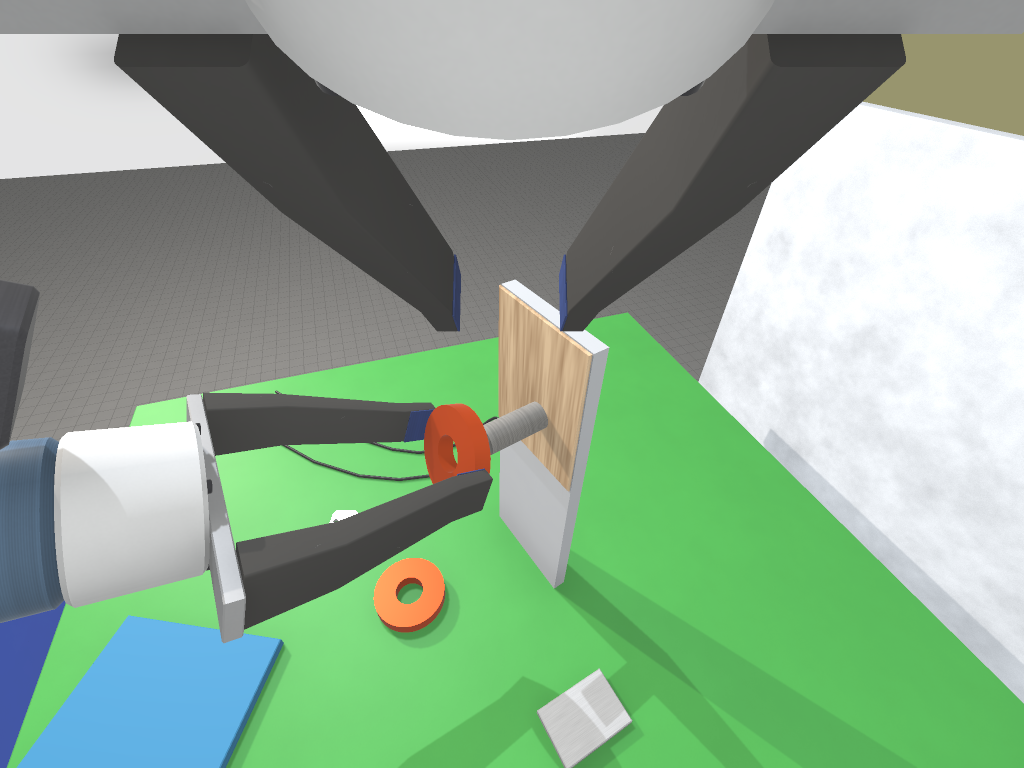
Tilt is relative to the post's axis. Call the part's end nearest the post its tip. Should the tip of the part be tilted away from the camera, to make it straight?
No
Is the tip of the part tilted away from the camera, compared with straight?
Yes
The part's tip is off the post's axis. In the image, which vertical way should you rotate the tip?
Up
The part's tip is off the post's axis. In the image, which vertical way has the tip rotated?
Down
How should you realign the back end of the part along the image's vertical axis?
Tilt it down
